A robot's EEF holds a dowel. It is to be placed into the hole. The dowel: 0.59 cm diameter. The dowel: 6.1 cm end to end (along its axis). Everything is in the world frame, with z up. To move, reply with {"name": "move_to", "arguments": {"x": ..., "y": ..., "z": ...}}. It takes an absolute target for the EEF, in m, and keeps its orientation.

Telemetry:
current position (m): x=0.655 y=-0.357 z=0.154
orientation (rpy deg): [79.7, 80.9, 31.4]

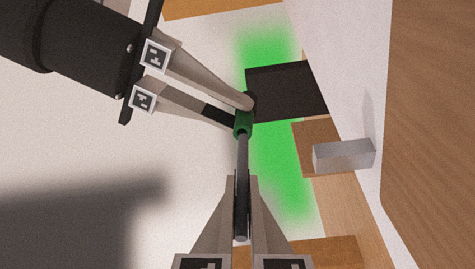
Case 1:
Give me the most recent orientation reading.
[79.7, 80.9, 31.4]
